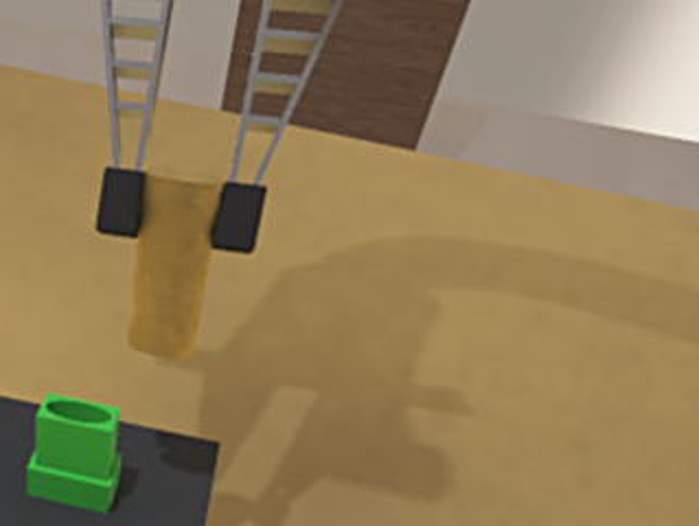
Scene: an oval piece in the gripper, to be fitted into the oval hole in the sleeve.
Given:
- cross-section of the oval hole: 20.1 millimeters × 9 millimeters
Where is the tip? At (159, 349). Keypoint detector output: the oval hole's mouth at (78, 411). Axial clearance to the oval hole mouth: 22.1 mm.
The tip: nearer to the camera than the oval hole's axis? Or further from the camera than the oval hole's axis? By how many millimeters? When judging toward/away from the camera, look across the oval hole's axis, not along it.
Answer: further, 4 mm

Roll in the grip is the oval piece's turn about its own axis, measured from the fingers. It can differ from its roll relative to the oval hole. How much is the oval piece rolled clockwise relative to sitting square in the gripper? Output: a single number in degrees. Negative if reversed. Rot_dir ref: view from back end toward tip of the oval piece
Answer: +8.7

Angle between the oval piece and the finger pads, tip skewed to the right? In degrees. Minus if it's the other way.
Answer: +1.0

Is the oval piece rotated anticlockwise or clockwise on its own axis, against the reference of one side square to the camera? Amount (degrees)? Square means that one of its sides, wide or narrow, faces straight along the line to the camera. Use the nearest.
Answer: clockwise, 11.9°

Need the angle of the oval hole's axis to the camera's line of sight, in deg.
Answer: 50.7°

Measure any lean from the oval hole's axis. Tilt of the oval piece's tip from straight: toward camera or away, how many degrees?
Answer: Toward, 2.2°

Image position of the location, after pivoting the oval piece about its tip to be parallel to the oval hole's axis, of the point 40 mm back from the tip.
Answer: (181, 208)

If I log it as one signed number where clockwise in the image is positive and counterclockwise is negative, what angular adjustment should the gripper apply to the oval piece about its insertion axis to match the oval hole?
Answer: -6.2°

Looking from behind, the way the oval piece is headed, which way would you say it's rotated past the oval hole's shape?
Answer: Clockwise.

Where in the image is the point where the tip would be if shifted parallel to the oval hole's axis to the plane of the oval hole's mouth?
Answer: (149, 411)
